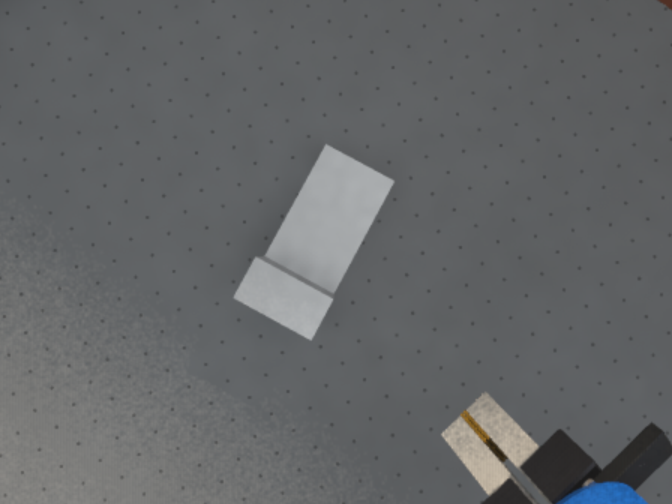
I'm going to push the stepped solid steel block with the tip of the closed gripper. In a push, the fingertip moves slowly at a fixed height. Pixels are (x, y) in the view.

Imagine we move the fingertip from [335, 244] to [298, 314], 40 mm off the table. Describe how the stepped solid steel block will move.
It slides, and turns clockwise by about 20° (seen from above).
